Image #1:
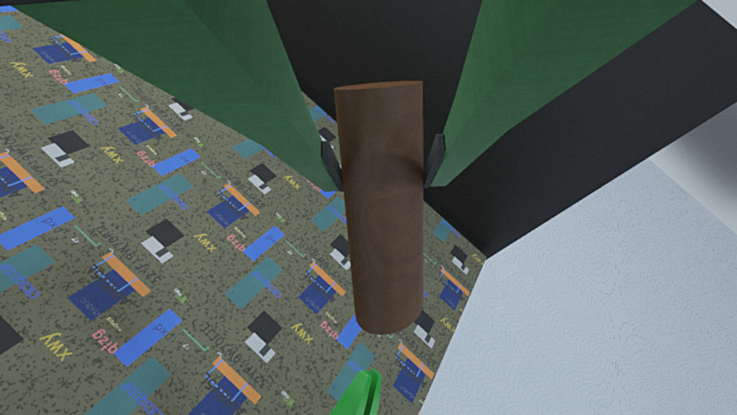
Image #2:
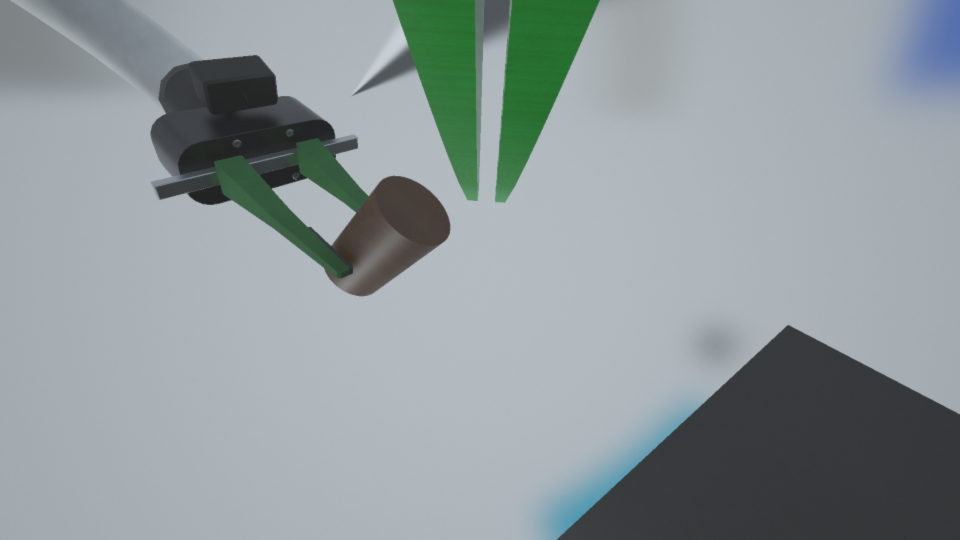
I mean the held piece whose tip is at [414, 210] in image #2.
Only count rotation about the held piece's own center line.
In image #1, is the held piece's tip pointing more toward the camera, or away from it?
Away

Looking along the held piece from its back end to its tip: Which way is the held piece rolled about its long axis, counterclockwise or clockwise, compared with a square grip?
Clockwise
